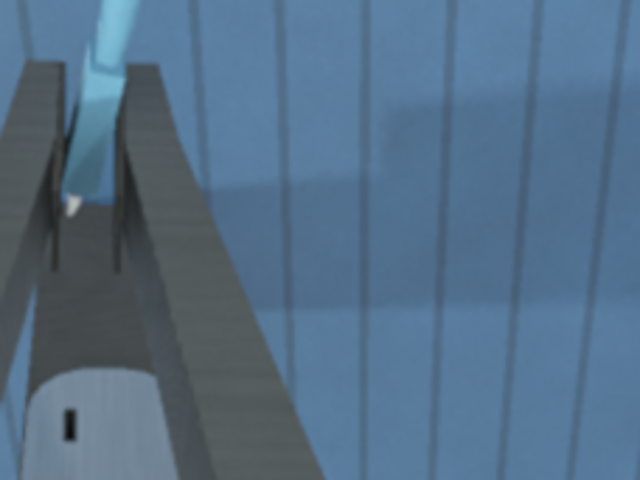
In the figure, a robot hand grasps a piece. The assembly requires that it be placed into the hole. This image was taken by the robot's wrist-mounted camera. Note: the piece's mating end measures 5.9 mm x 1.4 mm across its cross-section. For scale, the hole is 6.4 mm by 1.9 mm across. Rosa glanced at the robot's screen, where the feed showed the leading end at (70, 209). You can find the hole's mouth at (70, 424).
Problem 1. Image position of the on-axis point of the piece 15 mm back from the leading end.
(94, 108)
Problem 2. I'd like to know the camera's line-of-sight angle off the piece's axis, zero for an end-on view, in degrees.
59
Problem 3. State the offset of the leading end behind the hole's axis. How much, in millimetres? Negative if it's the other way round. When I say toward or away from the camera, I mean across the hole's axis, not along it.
9.4
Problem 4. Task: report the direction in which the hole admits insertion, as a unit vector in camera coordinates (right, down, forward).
[-0.03, 0.88, 0.47]
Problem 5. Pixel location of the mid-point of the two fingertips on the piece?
(90, 100)
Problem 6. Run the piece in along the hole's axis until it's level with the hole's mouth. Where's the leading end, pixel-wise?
(66, 379)
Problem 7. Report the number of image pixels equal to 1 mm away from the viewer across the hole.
5.1
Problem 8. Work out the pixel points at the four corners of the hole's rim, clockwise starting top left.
(63, 408), (77, 409), (76, 441), (62, 441)
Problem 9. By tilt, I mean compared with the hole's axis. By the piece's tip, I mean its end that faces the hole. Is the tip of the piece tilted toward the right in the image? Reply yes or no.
no
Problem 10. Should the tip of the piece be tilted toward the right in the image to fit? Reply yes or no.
yes
